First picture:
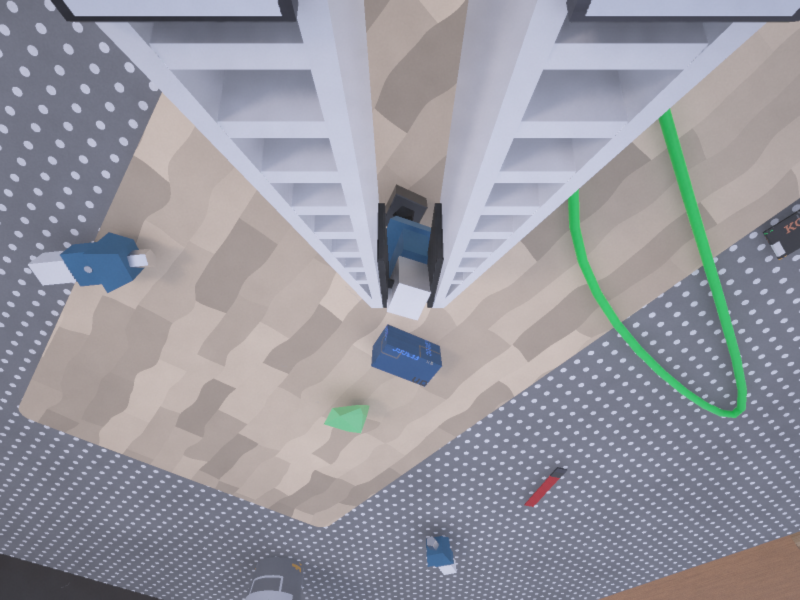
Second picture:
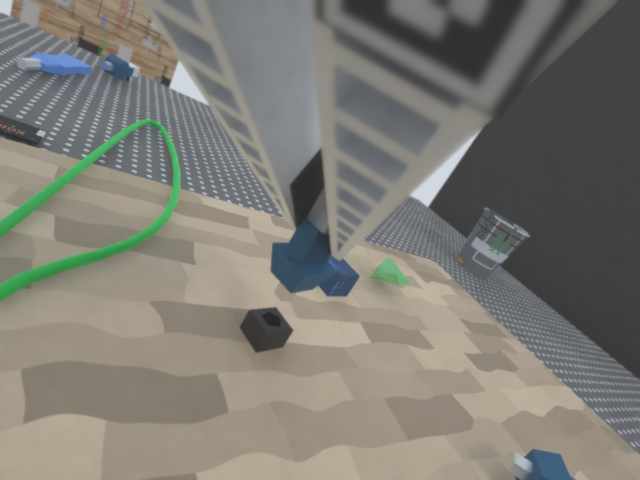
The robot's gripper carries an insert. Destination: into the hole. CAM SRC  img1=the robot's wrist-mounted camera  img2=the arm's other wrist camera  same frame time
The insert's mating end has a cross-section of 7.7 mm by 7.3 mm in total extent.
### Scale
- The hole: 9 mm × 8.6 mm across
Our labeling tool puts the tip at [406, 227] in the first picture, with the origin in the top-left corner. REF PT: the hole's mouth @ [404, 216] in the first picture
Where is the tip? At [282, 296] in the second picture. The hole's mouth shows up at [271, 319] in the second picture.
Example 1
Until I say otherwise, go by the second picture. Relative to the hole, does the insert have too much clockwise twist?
No.
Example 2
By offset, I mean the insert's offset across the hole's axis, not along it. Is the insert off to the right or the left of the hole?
It's off to the left.
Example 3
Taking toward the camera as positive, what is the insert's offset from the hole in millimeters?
1 mm
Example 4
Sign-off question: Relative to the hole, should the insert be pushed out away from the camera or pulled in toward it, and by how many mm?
Out away from the camera, 1 mm
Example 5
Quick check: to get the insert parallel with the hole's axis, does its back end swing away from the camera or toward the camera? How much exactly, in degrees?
0°
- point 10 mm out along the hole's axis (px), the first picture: [404, 227]
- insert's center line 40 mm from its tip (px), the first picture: [408, 286]
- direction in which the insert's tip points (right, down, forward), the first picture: [0.00, -0.58, 0.81]
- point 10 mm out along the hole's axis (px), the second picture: [282, 300]
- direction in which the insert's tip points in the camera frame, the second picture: [-0.48, 0.80, 0.36]
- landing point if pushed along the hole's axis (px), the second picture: [269, 319]
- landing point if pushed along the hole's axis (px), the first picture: [405, 213]
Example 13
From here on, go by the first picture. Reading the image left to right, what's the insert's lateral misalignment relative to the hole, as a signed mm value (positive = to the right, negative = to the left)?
+1 mm
